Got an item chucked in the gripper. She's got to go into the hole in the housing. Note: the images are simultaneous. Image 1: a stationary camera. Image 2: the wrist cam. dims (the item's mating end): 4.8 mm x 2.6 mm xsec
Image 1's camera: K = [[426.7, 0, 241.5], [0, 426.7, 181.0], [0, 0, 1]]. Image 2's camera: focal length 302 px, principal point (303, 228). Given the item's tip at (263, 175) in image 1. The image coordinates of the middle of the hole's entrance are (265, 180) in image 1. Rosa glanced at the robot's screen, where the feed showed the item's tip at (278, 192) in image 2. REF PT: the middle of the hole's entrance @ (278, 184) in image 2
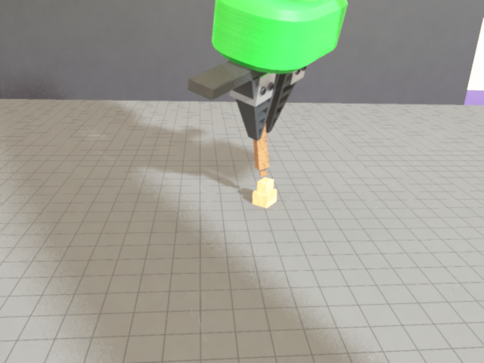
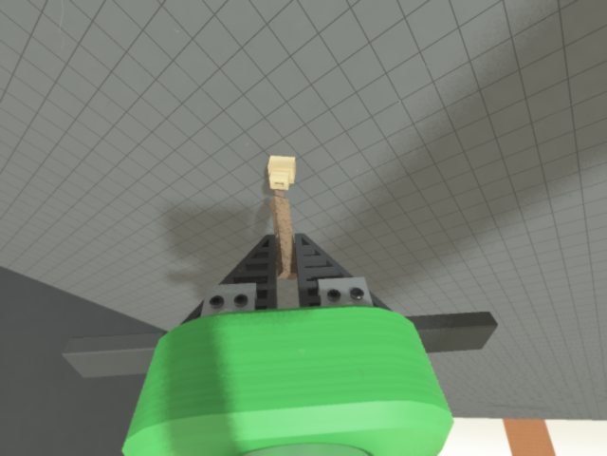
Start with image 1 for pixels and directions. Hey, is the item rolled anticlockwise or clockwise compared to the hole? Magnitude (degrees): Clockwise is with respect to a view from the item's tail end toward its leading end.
Hard to tell from this view: somewhere between 49° clockwise and 18° clockwise. A closer look or another angle would help.
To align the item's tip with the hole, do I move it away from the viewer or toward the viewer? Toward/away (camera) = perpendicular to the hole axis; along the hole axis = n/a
toward
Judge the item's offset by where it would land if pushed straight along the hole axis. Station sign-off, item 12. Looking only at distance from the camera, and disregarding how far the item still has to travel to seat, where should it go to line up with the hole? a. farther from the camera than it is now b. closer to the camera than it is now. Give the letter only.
b
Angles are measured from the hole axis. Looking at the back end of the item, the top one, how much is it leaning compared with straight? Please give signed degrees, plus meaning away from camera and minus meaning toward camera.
-13°
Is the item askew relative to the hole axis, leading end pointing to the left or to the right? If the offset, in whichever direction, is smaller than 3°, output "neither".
right
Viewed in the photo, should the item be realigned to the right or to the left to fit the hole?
Right
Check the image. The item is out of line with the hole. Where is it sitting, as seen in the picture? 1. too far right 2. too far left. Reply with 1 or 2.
2
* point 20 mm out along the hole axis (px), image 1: (267, 152)
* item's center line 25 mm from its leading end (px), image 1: (260, 142)
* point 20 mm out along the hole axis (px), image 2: (272, 213)
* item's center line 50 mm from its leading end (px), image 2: (288, 274)
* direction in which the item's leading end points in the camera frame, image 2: [-0.14, -0.78, 0.61]
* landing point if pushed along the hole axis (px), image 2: (278, 188)
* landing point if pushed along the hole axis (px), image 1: (262, 179)
